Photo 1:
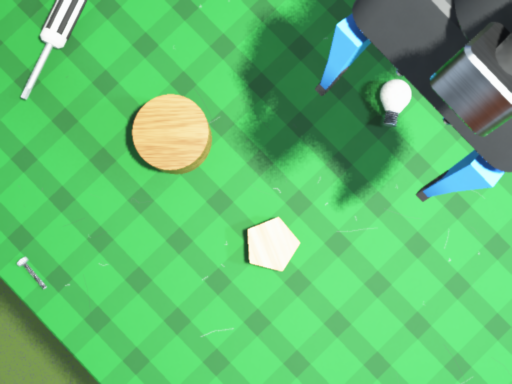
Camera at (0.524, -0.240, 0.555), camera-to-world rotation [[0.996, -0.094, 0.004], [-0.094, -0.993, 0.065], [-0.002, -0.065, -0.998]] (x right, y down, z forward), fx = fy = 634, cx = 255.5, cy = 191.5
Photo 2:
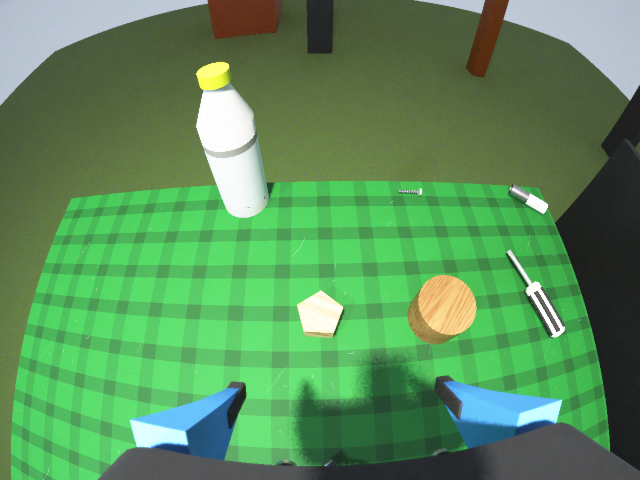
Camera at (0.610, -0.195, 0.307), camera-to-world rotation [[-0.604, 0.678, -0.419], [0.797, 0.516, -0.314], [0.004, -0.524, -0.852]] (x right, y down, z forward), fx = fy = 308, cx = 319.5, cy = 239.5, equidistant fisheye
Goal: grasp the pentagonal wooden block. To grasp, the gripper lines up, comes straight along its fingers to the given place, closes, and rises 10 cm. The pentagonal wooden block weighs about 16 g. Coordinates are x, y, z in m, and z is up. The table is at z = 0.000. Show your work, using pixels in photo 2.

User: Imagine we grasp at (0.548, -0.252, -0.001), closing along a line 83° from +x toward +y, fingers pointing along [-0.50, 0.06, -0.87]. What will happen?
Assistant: Open fingertips: (283, 302) and (339, 354)
Their height above the table: -0.001 m
Way in: a finger hits the table at (337, 358).
Answer: A finger hits the table on the way in.
